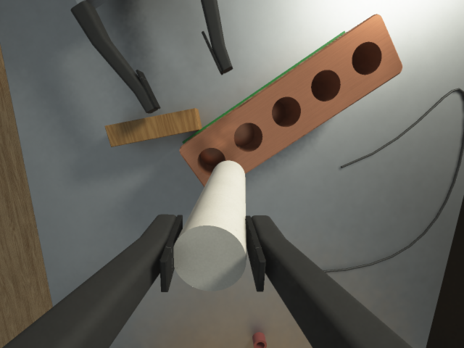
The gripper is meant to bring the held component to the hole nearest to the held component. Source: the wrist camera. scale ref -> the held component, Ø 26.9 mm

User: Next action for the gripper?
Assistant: Swing the held component's rear end 6.5° right, pivoting on its tip. Shift the held component 14.4 mm left and 3.9 mm up in the image. Then slide it straight in.
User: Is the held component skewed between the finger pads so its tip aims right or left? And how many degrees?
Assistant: right, 6.3°
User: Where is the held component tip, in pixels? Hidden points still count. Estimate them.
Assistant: [228, 176]
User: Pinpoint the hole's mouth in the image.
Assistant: [211, 161]
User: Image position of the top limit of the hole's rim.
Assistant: [211, 147]
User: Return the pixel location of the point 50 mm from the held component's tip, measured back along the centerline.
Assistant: [223, 197]
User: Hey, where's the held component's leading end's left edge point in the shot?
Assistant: [213, 176]
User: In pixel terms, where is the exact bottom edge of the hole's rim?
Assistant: [211, 175]
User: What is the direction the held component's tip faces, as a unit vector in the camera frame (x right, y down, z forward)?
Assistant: [0.07, -0.26, 0.96]
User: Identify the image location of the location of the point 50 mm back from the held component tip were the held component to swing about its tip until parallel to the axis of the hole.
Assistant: [232, 195]
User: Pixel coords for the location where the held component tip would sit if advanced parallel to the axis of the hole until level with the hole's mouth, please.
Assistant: [226, 165]
